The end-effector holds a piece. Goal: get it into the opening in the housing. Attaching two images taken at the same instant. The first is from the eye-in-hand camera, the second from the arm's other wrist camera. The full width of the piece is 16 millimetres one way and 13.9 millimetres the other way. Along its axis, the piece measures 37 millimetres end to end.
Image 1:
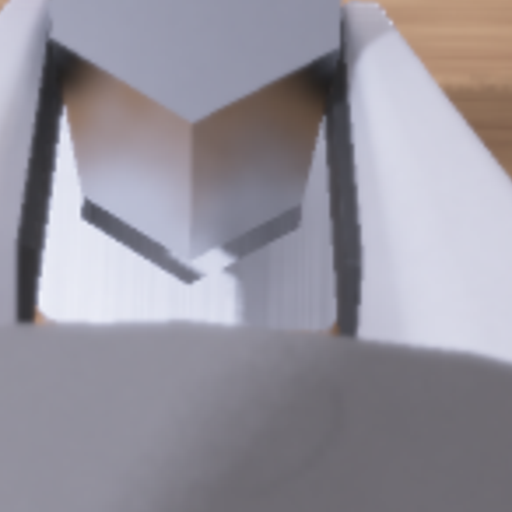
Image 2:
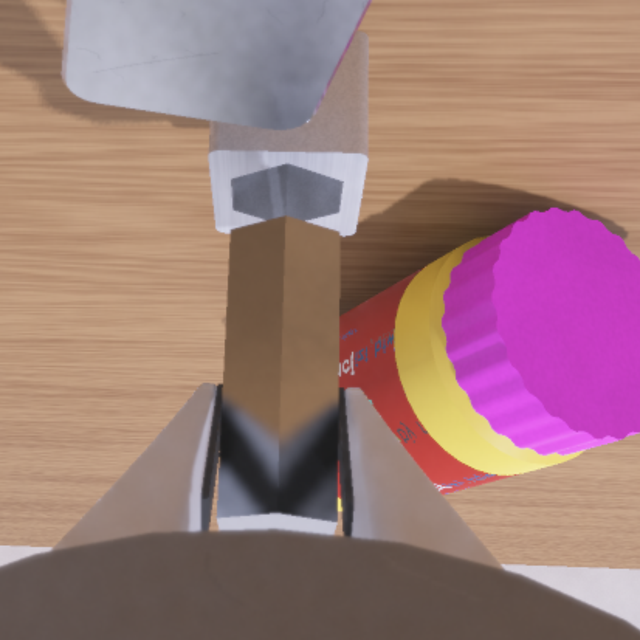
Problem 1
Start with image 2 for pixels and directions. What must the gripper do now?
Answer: It's lined up and straight, so guide it straight in.
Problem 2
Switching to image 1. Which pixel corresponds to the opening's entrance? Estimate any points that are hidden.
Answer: (192, 161)
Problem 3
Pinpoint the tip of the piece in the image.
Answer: (193, 137)
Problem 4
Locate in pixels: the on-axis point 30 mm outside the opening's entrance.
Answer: (196, 40)
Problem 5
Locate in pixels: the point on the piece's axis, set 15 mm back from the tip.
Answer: (194, 77)
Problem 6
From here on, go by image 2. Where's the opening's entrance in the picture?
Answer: (286, 196)
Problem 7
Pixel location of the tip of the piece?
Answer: (284, 244)
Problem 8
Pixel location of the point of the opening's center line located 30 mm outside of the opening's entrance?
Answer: (279, 412)
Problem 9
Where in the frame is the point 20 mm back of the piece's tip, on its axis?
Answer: (280, 390)
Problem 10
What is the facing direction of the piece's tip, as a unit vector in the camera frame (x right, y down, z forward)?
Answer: [0.04, -0.95, 0.32]
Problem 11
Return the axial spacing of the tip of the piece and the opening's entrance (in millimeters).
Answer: 7 mm
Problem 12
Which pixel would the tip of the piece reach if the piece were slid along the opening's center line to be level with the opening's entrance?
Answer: (286, 196)
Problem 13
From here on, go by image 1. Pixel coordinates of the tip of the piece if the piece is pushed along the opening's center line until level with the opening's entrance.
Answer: (192, 161)
